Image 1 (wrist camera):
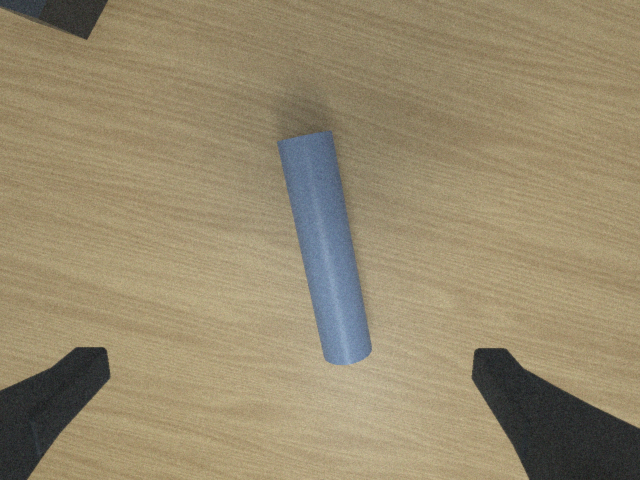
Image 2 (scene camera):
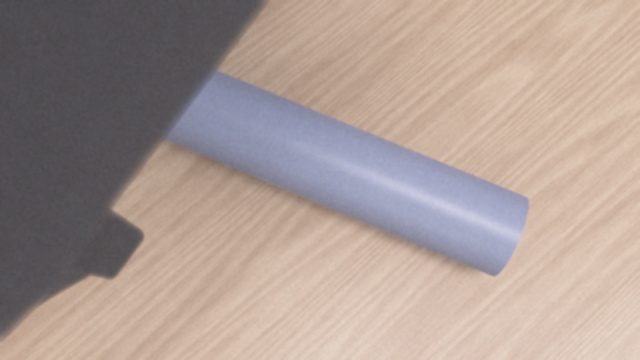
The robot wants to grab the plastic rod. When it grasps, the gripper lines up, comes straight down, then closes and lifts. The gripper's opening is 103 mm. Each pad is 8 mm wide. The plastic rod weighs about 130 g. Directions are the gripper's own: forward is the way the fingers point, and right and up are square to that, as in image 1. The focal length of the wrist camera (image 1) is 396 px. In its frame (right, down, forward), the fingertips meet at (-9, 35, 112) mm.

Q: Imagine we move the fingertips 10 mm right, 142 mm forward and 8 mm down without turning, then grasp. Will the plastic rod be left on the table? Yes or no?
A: Yes

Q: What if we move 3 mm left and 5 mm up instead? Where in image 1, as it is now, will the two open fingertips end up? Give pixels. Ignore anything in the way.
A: (96, 347) and (462, 348)

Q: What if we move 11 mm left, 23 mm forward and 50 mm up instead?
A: (93, 180) and (425, 179)
